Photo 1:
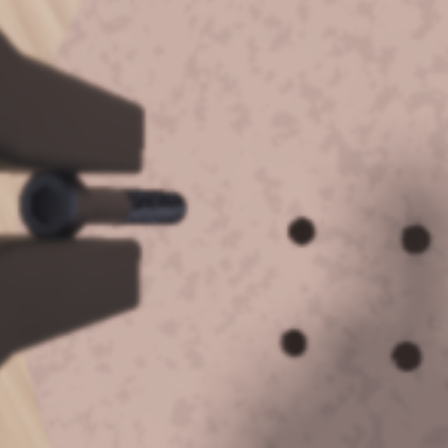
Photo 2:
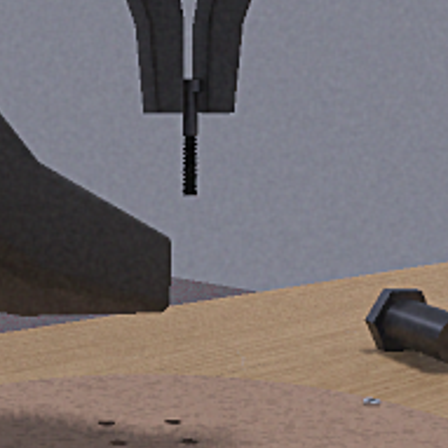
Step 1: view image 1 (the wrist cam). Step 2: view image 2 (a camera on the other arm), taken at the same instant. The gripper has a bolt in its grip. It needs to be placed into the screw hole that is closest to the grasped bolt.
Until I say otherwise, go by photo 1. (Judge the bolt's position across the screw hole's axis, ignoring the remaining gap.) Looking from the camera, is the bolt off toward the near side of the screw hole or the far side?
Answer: Near side
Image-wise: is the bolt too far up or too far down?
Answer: Too far up
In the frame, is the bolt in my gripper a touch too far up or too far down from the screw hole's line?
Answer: up
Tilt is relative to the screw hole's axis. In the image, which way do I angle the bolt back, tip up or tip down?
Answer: Tip down
